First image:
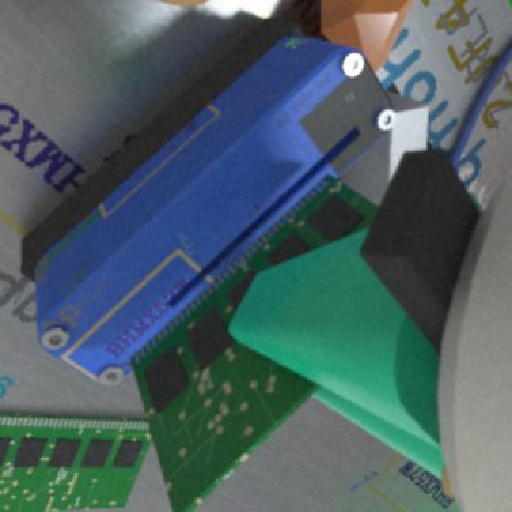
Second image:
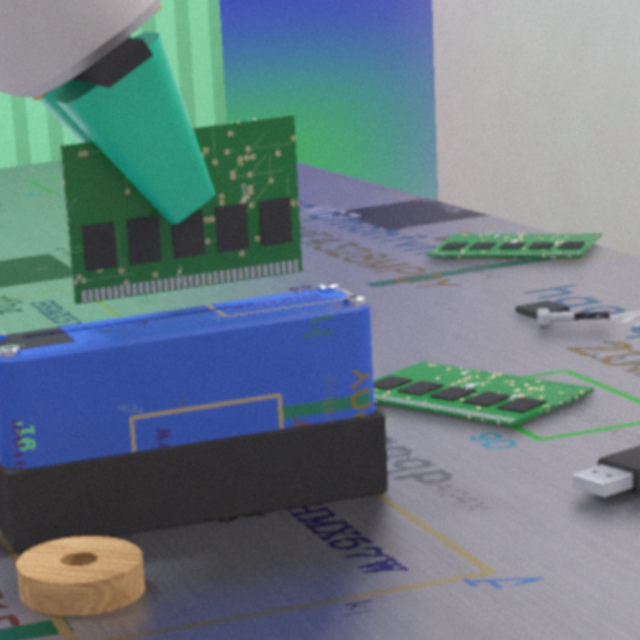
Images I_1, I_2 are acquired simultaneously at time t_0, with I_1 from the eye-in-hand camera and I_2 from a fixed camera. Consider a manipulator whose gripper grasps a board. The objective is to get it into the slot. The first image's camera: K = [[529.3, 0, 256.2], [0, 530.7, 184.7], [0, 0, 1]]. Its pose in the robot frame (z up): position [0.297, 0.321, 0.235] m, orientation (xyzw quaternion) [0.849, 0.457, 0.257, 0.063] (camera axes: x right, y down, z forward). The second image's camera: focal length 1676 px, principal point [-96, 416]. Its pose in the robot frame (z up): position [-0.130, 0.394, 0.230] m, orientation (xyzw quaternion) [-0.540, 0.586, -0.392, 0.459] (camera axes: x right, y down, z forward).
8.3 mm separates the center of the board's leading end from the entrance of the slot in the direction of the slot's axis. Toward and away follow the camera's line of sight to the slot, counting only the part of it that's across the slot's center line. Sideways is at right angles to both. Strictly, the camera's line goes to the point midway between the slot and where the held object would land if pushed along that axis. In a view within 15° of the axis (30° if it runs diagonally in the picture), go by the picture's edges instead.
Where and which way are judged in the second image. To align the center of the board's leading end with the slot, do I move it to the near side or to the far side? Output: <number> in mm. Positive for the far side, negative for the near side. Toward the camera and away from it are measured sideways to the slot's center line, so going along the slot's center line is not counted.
-3
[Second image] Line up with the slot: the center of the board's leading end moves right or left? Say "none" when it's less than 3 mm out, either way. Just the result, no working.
left
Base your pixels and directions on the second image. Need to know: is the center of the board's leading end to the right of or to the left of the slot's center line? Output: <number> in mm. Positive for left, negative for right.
-16
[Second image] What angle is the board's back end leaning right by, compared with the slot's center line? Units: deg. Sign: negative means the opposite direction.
0
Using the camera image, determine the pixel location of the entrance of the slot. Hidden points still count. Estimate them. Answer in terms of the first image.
[265, 217]
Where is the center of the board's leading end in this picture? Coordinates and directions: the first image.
[231, 265]
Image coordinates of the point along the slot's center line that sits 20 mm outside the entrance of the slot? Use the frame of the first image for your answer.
[295, 248]
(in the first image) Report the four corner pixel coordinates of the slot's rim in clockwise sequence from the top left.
[168, 302], [354, 129], [358, 135], [174, 307]
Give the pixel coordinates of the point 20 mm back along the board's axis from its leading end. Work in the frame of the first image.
[260, 305]
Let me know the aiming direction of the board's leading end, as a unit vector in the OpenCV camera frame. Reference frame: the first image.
[-0.38, -0.34, 0.86]
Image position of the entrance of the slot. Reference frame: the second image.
[140, 320]
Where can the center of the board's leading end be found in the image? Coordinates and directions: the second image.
[189, 287]
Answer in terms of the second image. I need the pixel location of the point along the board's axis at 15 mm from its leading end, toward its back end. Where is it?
[185, 240]
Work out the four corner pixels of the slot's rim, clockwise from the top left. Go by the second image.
[26, 335], [251, 302], [254, 304], [27, 337]
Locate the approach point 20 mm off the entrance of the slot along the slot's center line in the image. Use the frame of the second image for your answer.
[135, 257]
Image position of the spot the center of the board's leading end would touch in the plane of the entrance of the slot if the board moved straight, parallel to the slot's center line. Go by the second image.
[190, 313]
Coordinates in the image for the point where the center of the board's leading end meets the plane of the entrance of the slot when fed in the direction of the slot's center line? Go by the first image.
[221, 252]
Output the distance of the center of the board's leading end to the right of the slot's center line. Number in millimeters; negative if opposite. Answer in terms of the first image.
-16
